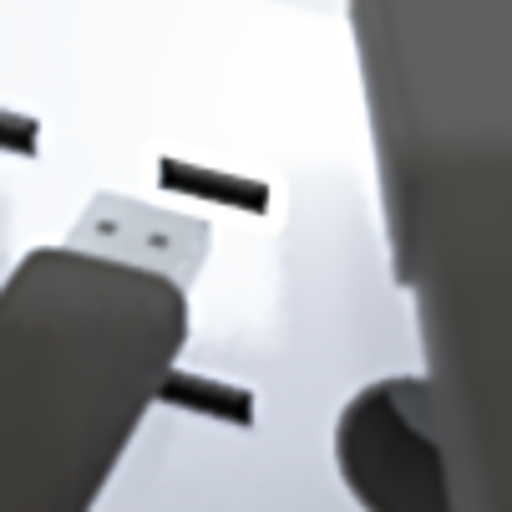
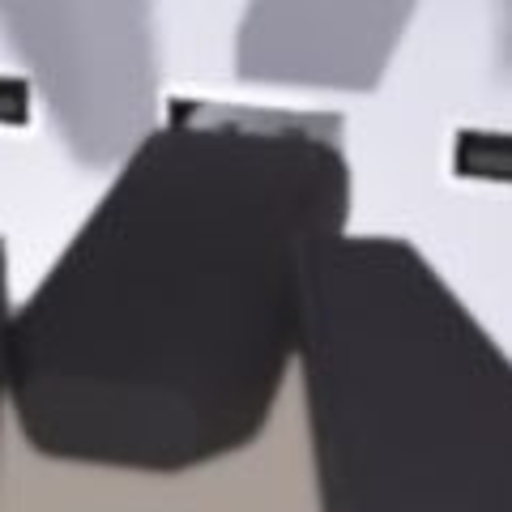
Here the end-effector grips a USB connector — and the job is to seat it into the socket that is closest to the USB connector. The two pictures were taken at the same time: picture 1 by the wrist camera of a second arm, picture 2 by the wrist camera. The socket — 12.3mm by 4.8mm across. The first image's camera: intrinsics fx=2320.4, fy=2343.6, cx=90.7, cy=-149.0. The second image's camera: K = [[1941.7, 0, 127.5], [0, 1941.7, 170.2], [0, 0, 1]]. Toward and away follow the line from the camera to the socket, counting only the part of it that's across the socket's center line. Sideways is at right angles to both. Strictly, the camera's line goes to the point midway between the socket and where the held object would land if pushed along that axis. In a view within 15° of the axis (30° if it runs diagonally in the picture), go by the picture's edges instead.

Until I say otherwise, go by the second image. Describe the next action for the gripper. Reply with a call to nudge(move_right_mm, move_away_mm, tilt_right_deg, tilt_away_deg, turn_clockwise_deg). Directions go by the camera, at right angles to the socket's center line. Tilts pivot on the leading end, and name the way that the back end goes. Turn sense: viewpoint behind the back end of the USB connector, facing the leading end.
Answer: nudge(-3.0, 3.6, 2, 5, 1)
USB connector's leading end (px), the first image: (154, 218)
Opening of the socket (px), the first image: (213, 185)
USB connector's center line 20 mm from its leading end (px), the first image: (72, 348)
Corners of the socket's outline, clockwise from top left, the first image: (155, 149), (275, 180), (271, 222), (152, 190)
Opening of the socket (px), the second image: (235, 126)
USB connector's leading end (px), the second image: (273, 131)
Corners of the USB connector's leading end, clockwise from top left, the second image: (203, 98), (347, 111), (345, 163), (202, 149)
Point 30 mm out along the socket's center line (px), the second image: (146, 300)
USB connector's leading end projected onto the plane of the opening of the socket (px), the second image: (284, 108)
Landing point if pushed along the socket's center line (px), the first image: (171, 194)
